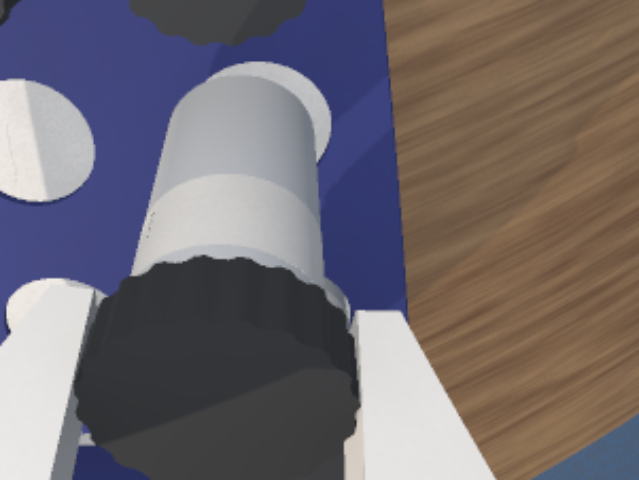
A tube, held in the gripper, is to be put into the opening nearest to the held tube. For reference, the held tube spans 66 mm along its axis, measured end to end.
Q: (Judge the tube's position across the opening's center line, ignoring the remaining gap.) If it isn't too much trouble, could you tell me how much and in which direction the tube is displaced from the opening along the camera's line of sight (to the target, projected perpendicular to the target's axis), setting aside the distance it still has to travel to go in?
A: 2 mm toward the camera
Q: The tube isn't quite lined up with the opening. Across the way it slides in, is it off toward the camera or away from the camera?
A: toward
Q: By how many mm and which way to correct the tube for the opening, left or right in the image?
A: 3 mm right
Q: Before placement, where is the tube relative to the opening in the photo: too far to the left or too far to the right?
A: It's too far to the left.
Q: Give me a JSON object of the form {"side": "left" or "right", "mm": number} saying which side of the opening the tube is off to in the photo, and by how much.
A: {"side": "left", "mm": 3}
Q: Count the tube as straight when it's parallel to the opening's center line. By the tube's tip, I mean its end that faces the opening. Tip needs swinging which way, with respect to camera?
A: Away from the camera.
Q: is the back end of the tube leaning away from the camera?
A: yes
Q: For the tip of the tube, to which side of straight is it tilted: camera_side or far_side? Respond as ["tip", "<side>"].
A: ["tip", "camera_side"]
